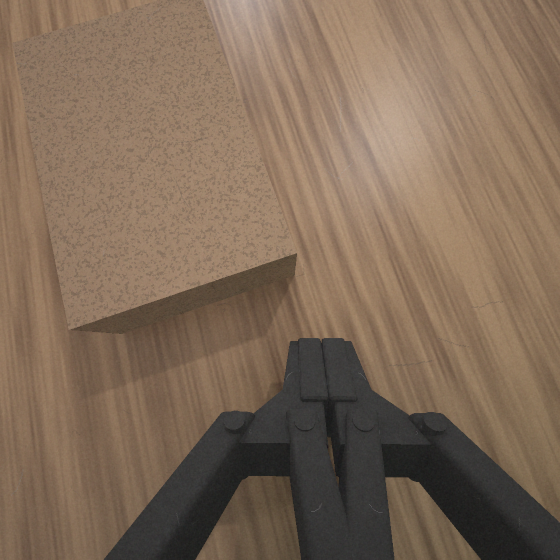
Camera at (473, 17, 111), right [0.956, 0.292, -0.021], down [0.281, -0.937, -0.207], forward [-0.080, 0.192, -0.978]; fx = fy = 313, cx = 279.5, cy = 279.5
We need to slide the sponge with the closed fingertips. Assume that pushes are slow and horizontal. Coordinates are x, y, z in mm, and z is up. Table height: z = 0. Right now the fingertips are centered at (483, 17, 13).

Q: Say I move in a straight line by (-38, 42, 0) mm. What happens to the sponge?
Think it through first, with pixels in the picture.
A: The push goes from (319, 357) to (243, 203).
In the picture, it goes mostly up.
The center of mass is at (160, 164).
The push's line passes right of the center of mass.
Pushing up, right of the center of mass, turns it counterclockwise.
Answer: It slides, and turns counterclockwise by about 10° (seen from above).
